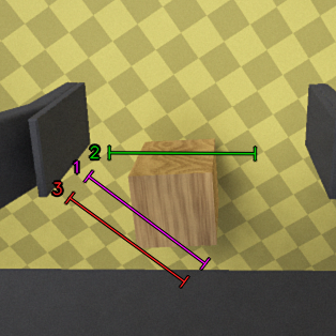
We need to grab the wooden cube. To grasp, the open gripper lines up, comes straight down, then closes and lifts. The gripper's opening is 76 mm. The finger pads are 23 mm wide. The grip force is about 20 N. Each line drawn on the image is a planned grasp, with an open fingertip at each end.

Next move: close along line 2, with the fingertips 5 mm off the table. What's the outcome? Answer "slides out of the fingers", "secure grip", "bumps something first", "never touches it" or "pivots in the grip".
secure grip
